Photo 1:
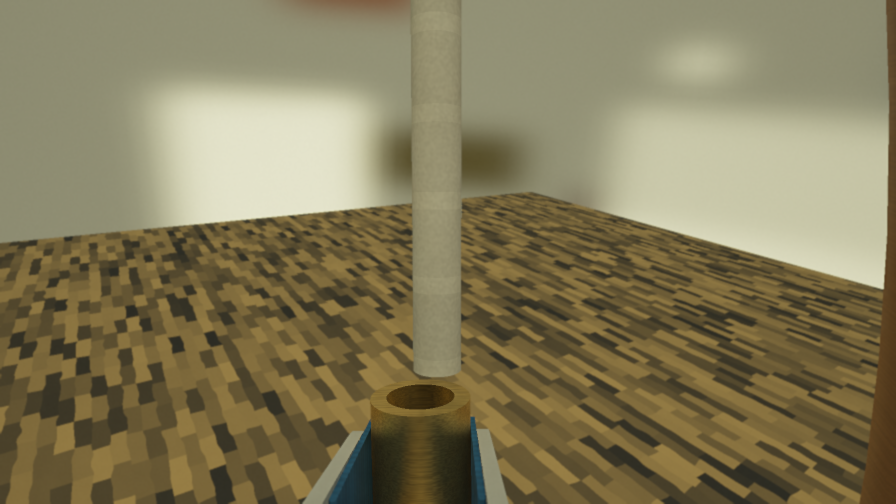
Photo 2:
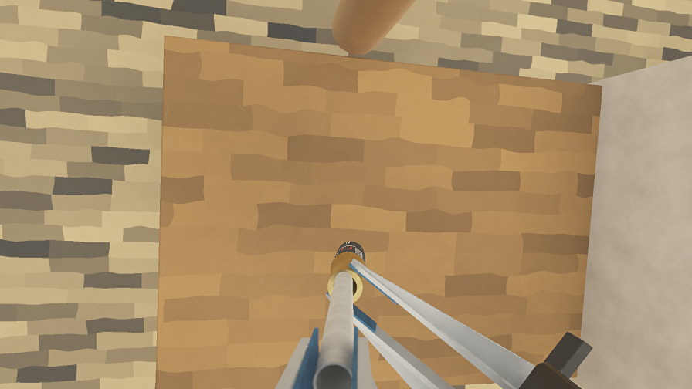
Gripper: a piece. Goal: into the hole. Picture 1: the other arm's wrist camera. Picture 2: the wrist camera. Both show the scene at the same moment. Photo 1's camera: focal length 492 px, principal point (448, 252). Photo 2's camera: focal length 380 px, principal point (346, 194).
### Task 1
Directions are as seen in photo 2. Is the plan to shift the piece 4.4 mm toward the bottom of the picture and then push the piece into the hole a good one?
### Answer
Yes. It's already straight, so go ahead.
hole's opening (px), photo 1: (420, 396)
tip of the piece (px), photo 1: (437, 368)
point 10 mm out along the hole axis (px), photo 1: (419, 343)
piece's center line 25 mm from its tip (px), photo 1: (436, 239)
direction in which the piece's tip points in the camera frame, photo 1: [0.00, 1.00, 0.09]
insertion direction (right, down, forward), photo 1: [0.01, 1.00, 0.08]
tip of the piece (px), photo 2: (343, 280)
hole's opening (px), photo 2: (345, 287)
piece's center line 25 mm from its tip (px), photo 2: (342, 291)
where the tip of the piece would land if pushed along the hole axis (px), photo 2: (344, 278)
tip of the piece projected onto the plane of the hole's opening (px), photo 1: (437, 389)
